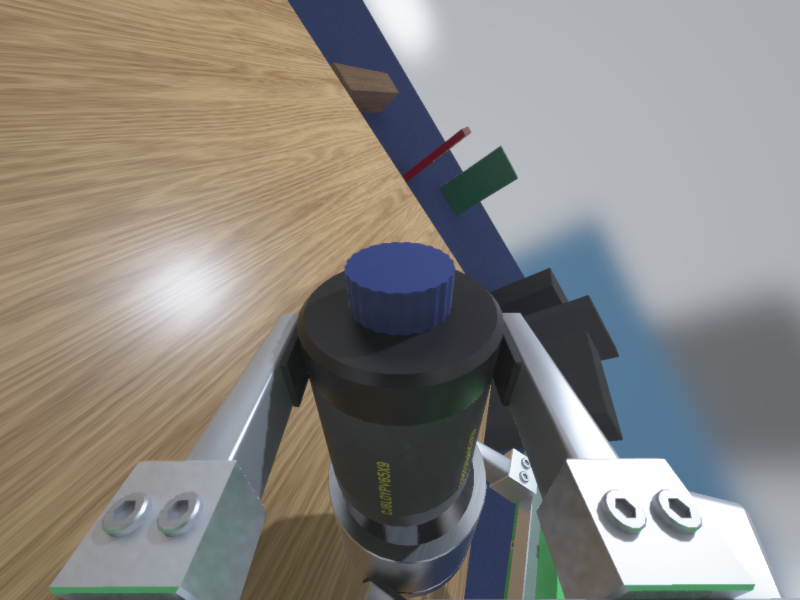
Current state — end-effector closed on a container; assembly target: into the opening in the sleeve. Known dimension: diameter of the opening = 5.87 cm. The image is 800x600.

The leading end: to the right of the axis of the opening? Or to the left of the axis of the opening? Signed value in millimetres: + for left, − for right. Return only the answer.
2
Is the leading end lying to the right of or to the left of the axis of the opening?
Left
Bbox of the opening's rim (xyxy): [339, 407, 473, 545]
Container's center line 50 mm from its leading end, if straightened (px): (401, 365)
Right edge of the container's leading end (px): (463, 449)
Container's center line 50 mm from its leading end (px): (400, 366)
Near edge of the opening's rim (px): (406, 545)
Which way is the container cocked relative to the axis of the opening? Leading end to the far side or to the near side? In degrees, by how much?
Far side, 0.7°
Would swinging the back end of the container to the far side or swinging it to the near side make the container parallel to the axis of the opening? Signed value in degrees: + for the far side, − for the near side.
0.7
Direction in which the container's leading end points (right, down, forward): [0.01, 0.83, 0.56]
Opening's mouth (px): (406, 463)
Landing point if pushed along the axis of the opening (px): (401, 462)
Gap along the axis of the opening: 11 mm
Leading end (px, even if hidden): (401, 449)
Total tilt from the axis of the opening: 0.8°
